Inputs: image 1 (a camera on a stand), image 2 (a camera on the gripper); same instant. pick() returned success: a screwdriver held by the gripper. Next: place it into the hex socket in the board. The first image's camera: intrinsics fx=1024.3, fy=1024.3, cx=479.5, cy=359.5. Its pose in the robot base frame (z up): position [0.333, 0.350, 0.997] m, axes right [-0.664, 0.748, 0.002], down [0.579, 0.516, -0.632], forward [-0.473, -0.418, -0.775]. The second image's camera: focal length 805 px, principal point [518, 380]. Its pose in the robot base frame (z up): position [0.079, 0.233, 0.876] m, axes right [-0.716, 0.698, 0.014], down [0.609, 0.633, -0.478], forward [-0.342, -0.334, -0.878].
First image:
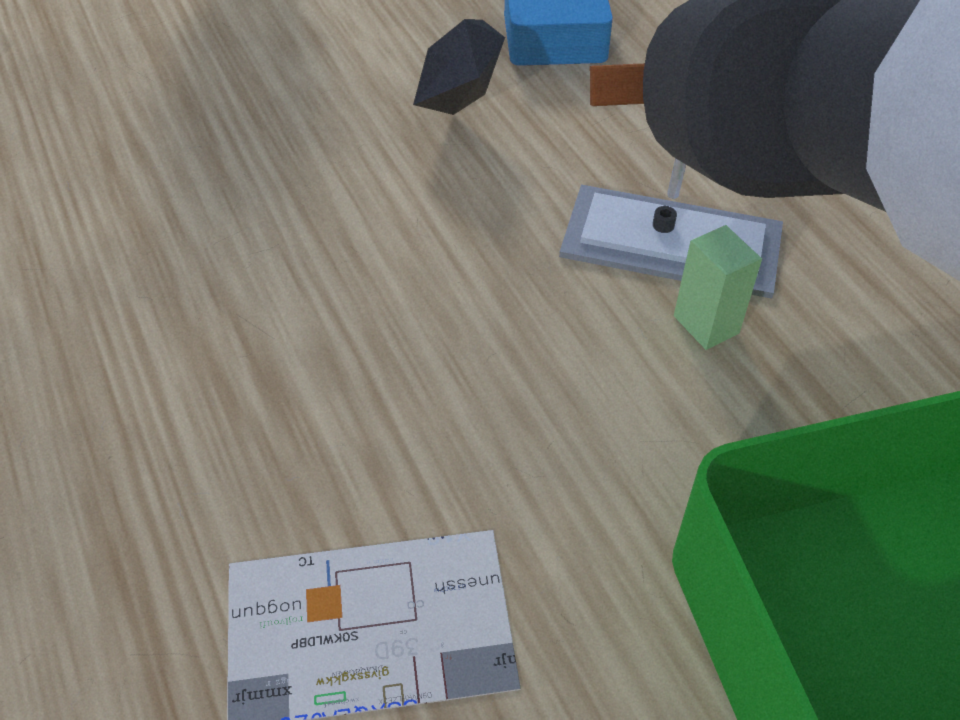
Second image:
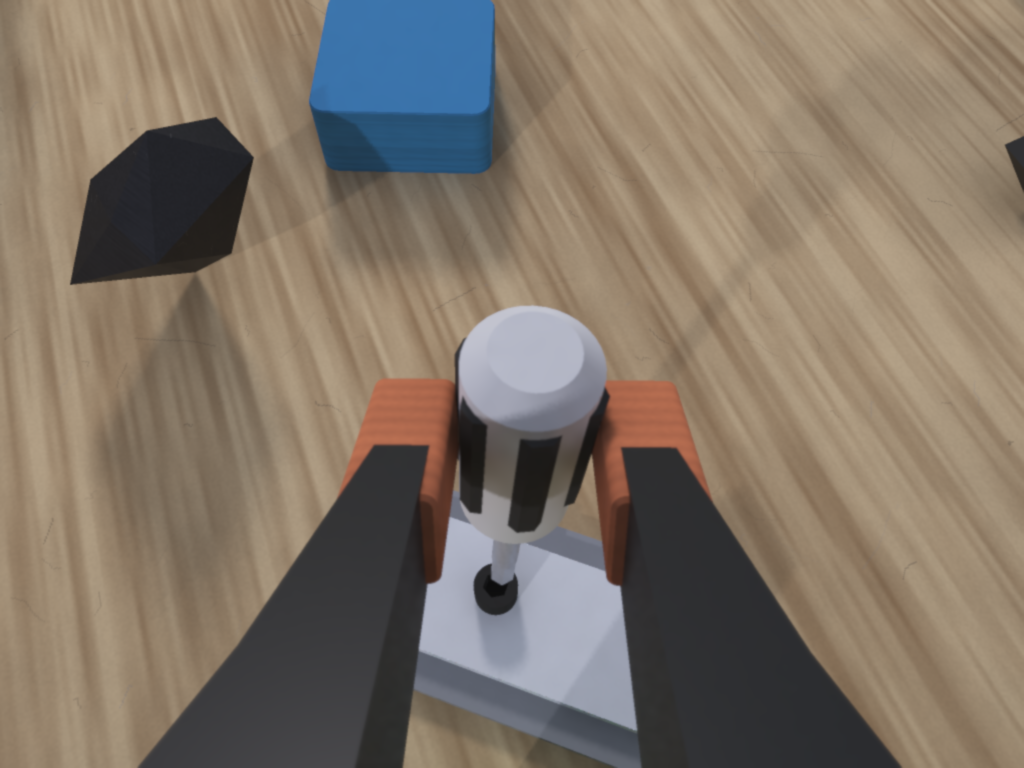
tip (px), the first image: [672, 195]
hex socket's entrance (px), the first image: [665, 213]
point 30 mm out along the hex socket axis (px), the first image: [676, 155]
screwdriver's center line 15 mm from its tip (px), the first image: [679, 165]
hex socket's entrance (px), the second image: [495, 585]
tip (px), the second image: [502, 573]
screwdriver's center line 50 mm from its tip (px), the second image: [518, 462]
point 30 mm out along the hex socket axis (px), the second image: [493, 540]
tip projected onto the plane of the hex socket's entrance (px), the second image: [502, 586]
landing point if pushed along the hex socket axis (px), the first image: [669, 213]
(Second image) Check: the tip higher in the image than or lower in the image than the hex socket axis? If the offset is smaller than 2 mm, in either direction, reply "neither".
neither
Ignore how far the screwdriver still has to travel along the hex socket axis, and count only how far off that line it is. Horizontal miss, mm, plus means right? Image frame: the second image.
1 mm
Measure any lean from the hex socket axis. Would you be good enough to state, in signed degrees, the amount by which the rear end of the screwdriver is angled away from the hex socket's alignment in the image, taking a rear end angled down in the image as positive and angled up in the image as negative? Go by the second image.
-2.5°
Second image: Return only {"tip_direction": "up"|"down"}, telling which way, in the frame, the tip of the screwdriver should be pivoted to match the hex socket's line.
{"tip_direction": "up"}
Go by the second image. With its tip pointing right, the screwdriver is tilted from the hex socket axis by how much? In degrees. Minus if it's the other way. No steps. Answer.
-2.9
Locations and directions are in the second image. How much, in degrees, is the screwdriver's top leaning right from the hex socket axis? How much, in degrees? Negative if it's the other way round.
2.9
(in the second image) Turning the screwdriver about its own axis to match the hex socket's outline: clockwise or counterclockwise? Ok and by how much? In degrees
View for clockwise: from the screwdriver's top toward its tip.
clockwise, 18.9°
